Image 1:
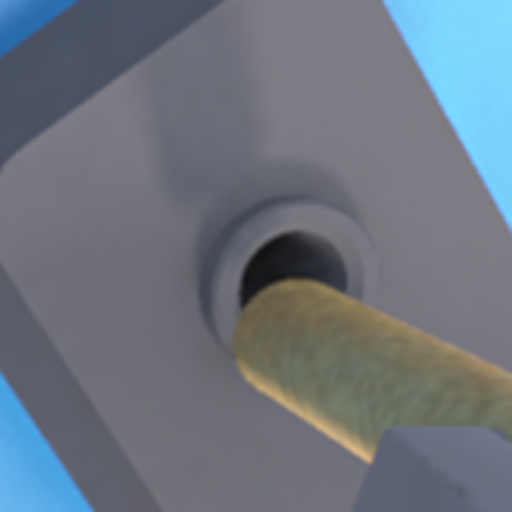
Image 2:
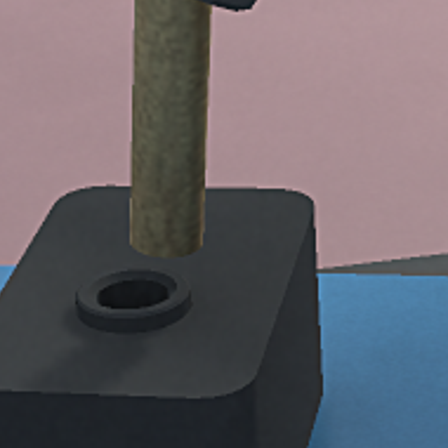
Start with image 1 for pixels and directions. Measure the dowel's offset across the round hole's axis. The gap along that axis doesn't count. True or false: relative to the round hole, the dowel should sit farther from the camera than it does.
True

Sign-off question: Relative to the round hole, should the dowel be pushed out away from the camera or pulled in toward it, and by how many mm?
Out away from the camera, 3.5 mm

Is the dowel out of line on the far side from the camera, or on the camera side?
On the camera side, 3.5 mm.

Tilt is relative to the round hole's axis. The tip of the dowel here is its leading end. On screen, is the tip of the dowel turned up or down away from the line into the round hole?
up

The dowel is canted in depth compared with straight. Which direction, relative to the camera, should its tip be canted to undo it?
Toward the camera

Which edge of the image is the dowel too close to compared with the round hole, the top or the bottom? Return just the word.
bottom

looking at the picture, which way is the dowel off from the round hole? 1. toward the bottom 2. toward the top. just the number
1
